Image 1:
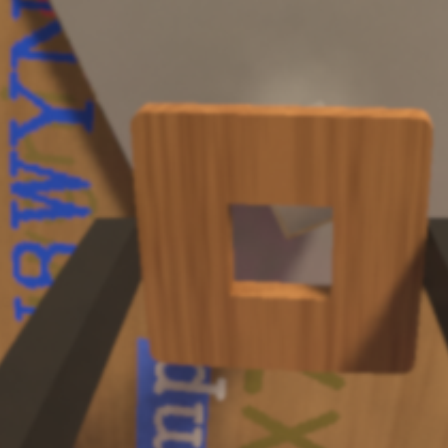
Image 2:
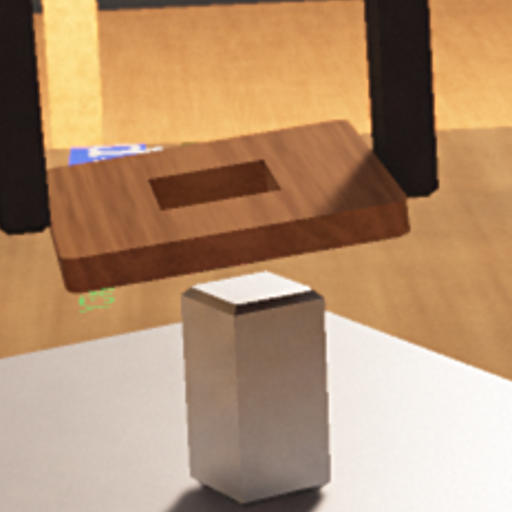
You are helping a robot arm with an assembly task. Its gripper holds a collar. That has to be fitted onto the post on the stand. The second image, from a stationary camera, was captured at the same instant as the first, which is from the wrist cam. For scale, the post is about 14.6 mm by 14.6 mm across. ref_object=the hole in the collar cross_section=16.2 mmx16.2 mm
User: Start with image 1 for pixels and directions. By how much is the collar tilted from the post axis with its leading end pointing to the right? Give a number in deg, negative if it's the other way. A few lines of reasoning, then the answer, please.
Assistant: Leading end at (282, 239)
10 mm back along its center line: (276, 268)
If it were straight, that would be at (283, 266)
The difference has a component of 6.9 px to the left
At about 6.68 px/mm, that's 6.9 / 6.68 = 1.0 mm
Its tail end leans asin(1.0 / 10) = 6° that way, so its leading end points to the right
Answer: +6
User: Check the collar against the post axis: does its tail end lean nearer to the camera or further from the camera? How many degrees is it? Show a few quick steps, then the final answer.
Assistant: Leading end at (282, 239)
10 mm back along its center line: (276, 268)
If it were straight, that would be at (283, 266)
The difference has a component of 2.3 px further from the camera
At about 6.0 px/mm, that's 2.3 / 6.0 = 0.4 mm
Its tail end leans asin(0.4 / 10) = 2° that way, so its leading end points nearer to the camera
Answer: further, 2°
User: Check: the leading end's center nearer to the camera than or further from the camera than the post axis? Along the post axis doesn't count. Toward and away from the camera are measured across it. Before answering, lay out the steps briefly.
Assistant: Image 1: leading end at (282, 239), post at (308, 191)
Image 2: leading end at (218, 218), post at (251, 287)
Let g be the gap along the axis, d the offset away from image 1's camera, and s the offset to the right in image 1
s ≈ -5.0 mm
In image 1 it looks 7.1 mm out along the axis: 0.35 g + 0.94 d + 0.05 s = 7.1
In image 2 it looks 9.5 mm out along the axis: 0.97 g - 0.25 d + 0.05 s = 9.5
Solving: g = 11.0 mm, d = 3.7 mm
Answer: further
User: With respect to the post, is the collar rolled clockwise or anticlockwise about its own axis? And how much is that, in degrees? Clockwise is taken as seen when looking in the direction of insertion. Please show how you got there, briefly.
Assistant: Across its leading end, its midline runs from (146, 233) to (422, 243)
Matched to the post, that would run from (160, 280) to (414, 192)
So it's rolled about 23° clockwise
Answer: clockwise, 23°
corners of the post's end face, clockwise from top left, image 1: (262, 174), (328, 147), (354, 208), (290, 234)
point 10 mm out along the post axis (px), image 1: (311, 213)
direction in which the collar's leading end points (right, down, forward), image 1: [0.08, -0.34, 0.94]
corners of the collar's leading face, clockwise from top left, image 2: (42, 202), (350, 149), (414, 235), (66, 296)
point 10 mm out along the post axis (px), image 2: (248, 216)
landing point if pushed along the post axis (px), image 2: (221, 297)
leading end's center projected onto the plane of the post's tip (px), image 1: (281, 213)
